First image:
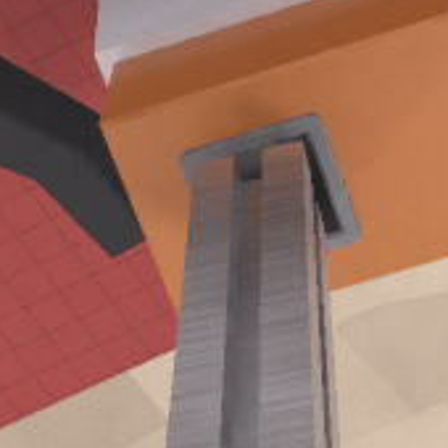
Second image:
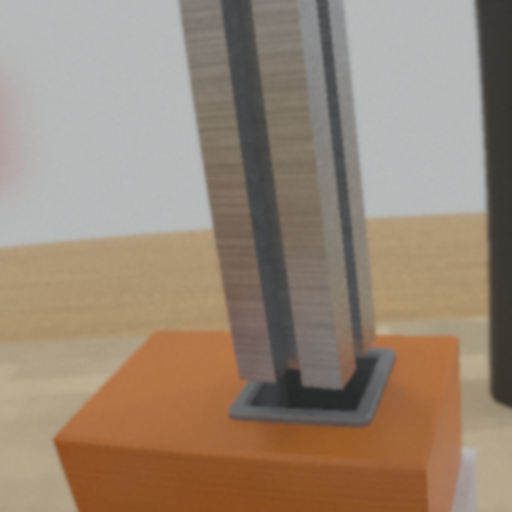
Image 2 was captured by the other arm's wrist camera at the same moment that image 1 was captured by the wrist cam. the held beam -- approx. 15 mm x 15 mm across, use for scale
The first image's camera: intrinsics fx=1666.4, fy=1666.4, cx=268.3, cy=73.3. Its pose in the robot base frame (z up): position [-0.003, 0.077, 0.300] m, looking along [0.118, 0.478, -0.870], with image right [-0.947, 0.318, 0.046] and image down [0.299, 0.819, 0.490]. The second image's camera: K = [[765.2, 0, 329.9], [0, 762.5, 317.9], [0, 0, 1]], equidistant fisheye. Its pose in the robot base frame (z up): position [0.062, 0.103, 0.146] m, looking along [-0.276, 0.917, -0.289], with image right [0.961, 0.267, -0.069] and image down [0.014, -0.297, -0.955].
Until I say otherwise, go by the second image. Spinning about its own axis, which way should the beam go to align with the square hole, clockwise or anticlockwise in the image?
It should go anticlockwise.
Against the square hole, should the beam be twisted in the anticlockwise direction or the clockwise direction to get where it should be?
anticlockwise
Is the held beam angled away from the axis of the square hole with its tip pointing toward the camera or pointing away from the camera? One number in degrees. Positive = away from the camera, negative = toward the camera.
0
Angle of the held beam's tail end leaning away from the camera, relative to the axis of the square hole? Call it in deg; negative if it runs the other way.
0
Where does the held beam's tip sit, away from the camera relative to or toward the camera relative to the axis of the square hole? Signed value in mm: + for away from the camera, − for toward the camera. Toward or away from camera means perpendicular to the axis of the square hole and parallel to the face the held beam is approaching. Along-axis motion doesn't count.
-3
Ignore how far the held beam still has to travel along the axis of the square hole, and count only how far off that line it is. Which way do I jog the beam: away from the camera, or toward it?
away
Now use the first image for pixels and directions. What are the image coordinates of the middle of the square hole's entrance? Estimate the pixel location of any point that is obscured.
(271, 200)
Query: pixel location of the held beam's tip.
(260, 200)
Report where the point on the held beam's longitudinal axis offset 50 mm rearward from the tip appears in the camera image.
(258, 402)
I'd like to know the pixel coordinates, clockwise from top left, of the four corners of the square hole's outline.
(198, 168), (306, 134), (341, 232), (236, 264)
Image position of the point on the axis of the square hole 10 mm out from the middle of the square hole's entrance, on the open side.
(270, 232)
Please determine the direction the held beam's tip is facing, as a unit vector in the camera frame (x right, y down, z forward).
[0.00, -0.37, 0.93]
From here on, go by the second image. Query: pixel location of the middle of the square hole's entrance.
(315, 378)
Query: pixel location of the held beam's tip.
(309, 358)
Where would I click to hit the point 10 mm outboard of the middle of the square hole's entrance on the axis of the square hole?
(306, 317)
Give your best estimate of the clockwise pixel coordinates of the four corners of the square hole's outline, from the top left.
(281, 351), (378, 354), (355, 409), (246, 404)
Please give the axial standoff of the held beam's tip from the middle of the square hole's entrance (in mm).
5 mm
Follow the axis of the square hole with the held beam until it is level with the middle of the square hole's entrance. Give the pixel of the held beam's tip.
(314, 387)
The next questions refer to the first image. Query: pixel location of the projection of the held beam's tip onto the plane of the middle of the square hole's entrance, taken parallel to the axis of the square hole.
(261, 185)
